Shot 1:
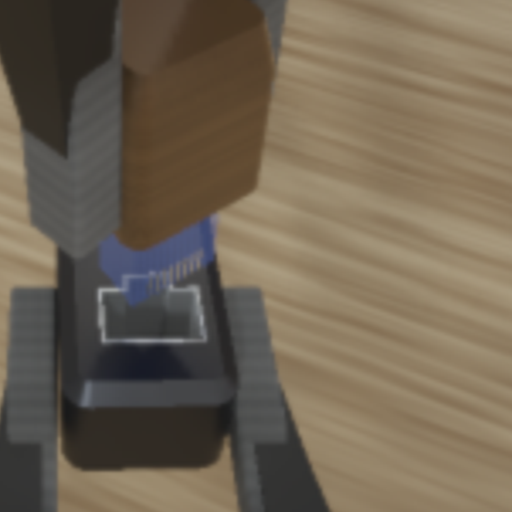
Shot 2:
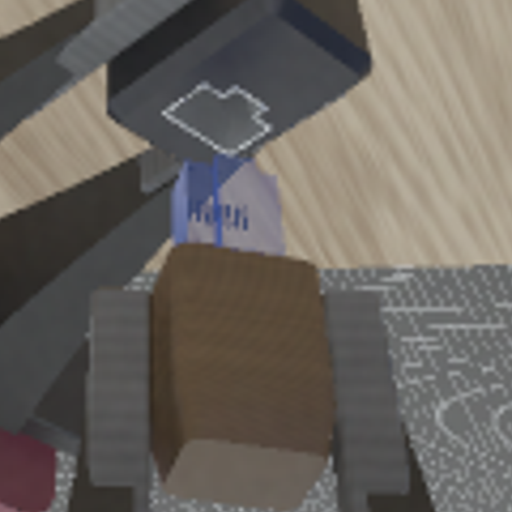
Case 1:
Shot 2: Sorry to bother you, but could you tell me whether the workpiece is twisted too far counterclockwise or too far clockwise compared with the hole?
Counterclockwise
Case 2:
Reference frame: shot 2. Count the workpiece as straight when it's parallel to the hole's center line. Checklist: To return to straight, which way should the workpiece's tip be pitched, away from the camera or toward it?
The tip should be pitched 2° toward the camera.
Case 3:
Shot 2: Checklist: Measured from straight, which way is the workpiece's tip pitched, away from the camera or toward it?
The tip is pitched 2° away from the camera.
